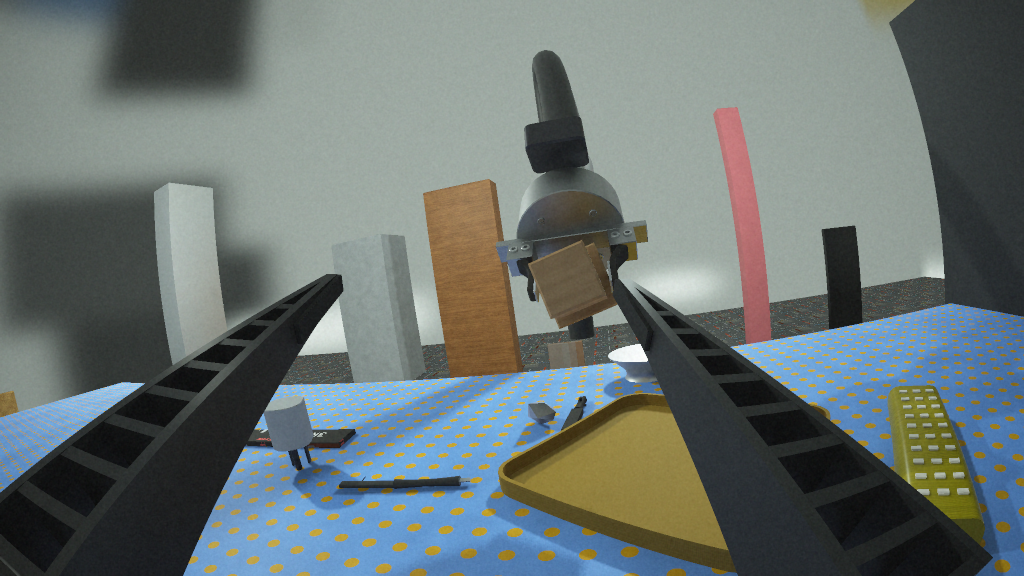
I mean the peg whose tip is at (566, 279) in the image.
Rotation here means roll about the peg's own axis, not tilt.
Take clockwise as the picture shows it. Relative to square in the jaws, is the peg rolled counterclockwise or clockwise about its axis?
Counterclockwise
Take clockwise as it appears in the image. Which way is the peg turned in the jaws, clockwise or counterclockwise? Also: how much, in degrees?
Counterclockwise, 16°
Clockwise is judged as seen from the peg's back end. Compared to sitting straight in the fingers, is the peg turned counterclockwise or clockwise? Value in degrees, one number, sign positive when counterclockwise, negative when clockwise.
-16
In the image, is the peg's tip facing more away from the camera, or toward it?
Toward
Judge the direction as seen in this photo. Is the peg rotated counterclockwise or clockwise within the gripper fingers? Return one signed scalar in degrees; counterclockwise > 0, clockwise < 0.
+16
